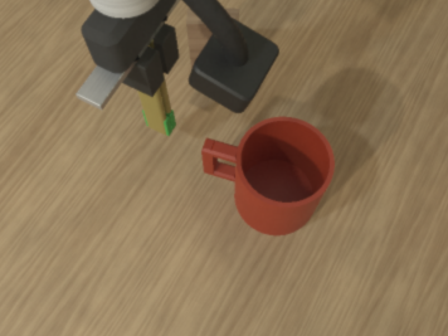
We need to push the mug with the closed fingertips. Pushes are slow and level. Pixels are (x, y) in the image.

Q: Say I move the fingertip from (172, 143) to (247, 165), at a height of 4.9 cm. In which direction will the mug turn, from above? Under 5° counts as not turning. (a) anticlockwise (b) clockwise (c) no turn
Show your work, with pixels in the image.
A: In the image, it goes mostly right.
The center of mass is at (271, 179). Projected to the push's height, it's at (273, 173).
The push's line passes through the center of mass.
Pushing right, through the center of mass, slides it with almost no turn.
Answer: c
